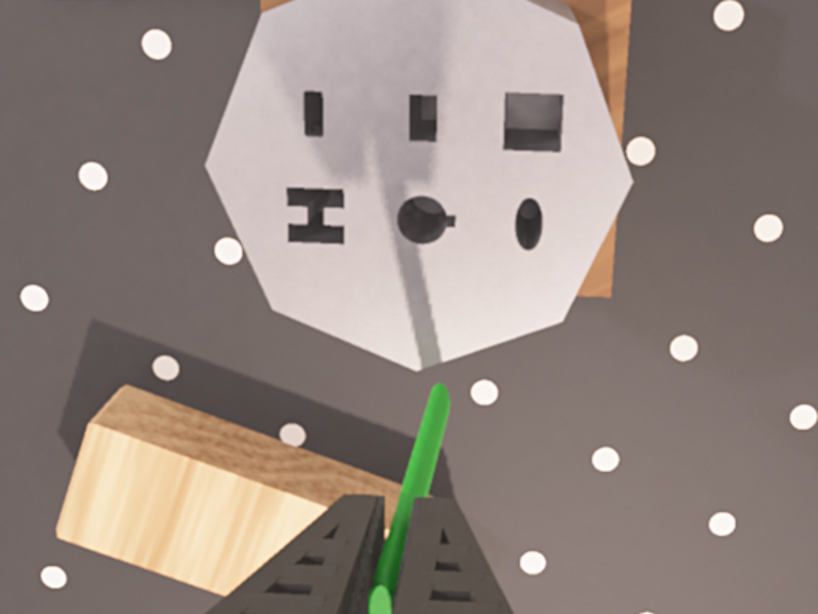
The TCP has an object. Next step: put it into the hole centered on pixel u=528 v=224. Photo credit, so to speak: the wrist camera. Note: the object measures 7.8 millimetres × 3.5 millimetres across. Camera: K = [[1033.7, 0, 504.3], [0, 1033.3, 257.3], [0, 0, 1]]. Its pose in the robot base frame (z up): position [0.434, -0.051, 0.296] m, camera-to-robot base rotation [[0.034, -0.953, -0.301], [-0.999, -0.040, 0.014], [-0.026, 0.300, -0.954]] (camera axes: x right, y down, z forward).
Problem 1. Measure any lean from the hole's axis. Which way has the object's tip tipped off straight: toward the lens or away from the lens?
Toward the lens, by 2°.
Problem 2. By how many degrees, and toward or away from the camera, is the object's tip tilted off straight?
2 degrees, toward the camera.
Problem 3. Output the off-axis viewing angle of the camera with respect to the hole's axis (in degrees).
16
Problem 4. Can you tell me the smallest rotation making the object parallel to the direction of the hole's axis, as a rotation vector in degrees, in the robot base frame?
[3, 2, 0]
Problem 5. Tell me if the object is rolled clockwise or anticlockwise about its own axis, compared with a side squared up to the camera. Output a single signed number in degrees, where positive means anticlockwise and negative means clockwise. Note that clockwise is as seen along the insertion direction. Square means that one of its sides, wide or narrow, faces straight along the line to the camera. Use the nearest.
+13
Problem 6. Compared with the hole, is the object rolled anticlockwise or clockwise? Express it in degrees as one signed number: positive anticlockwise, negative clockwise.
0
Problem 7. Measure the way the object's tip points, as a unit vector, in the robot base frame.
[0.03, -0.04, -1.00]
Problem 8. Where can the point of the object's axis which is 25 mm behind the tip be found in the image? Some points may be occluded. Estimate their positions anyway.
x=417, y=481
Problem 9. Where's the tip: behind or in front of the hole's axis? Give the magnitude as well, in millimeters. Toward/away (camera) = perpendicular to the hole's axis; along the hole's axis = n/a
33 mm behind
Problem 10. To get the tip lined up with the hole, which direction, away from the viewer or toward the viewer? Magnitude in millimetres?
33 mm toward
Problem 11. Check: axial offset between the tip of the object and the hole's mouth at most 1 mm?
Yes
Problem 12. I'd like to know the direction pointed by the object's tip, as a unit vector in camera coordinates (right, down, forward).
[0.07, -0.33, 0.94]
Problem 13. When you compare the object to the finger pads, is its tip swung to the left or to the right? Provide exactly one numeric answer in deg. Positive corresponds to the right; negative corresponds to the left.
+3
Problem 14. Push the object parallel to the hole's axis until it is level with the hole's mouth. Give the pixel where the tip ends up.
x=440, y=402
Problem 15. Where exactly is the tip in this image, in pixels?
x=439, y=402
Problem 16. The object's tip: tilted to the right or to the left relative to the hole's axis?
Right
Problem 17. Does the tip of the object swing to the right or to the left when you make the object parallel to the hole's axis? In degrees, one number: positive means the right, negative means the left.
-2
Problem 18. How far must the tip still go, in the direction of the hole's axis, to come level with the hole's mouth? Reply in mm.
0 mm
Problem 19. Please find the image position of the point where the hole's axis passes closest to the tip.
x=528, y=224
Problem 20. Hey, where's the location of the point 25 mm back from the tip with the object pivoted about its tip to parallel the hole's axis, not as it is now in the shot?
x=425, y=476
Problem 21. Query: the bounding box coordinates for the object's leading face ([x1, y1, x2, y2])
[429, 382, 450, 422]
